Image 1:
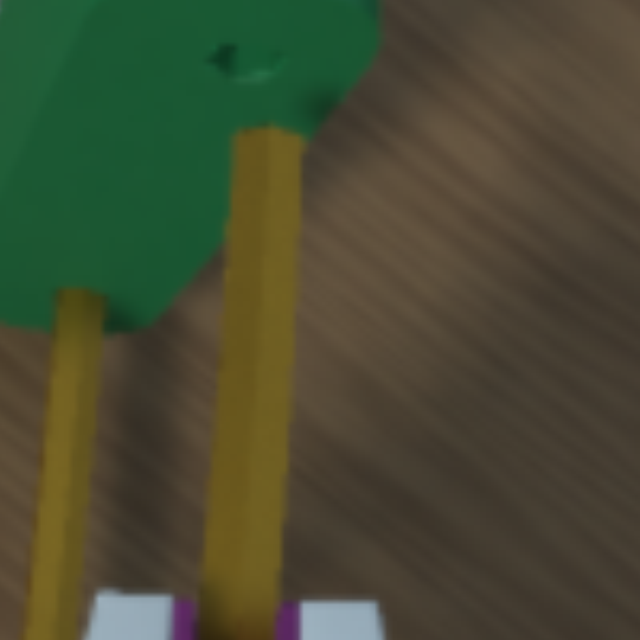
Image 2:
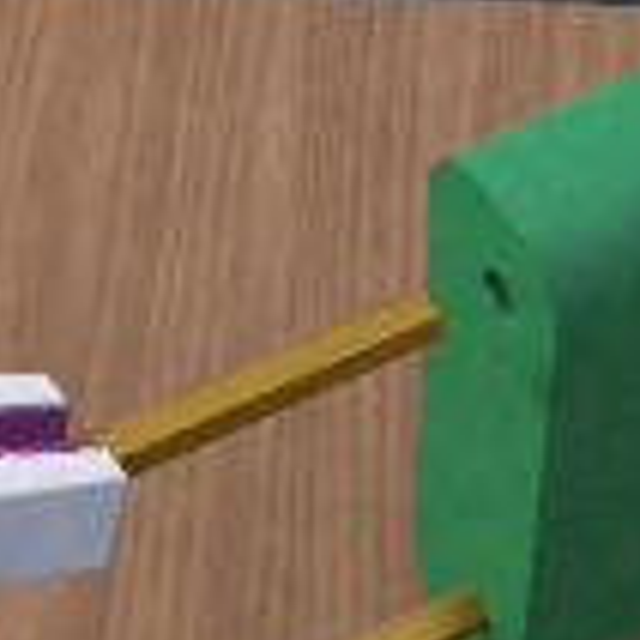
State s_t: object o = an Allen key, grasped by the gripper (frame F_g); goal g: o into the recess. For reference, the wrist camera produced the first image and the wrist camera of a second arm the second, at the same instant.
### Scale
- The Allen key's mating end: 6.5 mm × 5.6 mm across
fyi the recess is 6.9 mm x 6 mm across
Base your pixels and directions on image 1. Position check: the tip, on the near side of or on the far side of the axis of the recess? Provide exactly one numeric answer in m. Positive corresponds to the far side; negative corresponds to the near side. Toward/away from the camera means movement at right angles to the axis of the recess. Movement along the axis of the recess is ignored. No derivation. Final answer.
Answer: -0.004
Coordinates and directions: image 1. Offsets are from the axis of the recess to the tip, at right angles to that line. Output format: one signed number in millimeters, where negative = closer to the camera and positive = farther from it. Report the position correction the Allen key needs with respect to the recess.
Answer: 4
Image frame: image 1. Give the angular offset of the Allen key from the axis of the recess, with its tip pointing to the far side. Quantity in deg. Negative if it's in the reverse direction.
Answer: 0
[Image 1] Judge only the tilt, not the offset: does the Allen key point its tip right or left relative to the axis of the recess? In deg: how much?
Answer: 1 degree right
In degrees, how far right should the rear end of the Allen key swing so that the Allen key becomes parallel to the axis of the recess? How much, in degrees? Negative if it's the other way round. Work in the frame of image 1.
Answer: 1
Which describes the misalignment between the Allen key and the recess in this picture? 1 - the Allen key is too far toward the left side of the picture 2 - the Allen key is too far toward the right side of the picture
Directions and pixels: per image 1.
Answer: 2
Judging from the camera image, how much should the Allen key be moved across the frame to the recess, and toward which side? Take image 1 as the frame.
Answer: 2 mm toward the left
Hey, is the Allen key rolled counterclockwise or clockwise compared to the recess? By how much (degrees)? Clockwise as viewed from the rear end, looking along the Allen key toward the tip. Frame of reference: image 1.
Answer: Hard to tell from this view: probably between 8 degrees clockwise and 22 degrees counterclockwise. A closer look or another angle would help.
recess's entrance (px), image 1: [246, 62]
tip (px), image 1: [268, 139]
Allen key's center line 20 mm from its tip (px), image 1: [255, 364]
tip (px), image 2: [430, 312]
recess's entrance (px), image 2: [500, 296]
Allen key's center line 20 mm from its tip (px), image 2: [265, 386]
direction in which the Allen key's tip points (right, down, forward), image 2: [0.88, -0.41, 0.25]
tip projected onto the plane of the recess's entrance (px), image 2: [505, 277]
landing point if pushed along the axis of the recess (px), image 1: [269, 41]
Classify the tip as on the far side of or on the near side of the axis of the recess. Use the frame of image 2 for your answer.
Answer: near side
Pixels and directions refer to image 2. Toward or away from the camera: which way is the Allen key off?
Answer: Toward the camera
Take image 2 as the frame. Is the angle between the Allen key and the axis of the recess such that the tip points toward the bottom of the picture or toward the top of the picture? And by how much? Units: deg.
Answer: 1 degree down
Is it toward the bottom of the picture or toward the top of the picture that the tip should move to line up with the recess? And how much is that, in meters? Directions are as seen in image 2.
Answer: 0.002 m down
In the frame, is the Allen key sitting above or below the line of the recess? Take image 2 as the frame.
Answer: Above
